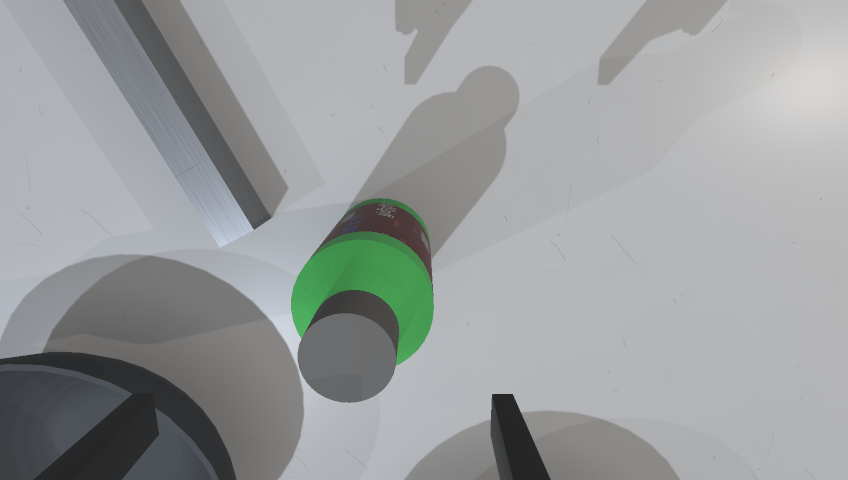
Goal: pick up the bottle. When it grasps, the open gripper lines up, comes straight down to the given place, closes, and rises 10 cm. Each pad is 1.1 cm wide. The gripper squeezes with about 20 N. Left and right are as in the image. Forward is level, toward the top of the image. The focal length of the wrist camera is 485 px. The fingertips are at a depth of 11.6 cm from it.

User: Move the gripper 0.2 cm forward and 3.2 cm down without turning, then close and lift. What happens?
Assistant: It's held firmly, and lifts cleanly.

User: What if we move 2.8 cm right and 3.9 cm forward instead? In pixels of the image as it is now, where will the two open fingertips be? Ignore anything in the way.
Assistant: (261, 257) and (626, 258)

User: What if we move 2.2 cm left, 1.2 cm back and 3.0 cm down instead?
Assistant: (143, 390) and (405, 390)

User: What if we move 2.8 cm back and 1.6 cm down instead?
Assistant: (198, 468) and (480, 468)

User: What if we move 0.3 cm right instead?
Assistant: (170, 414) and (505, 414)

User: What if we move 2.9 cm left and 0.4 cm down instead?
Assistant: (46, 405) and (370, 405)

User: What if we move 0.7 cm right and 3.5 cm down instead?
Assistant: (239, 346) and (498, 346)

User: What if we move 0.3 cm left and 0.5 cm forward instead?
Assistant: (141, 395) and (479, 395)

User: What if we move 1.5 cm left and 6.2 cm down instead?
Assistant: (205, 312) and (426, 313)
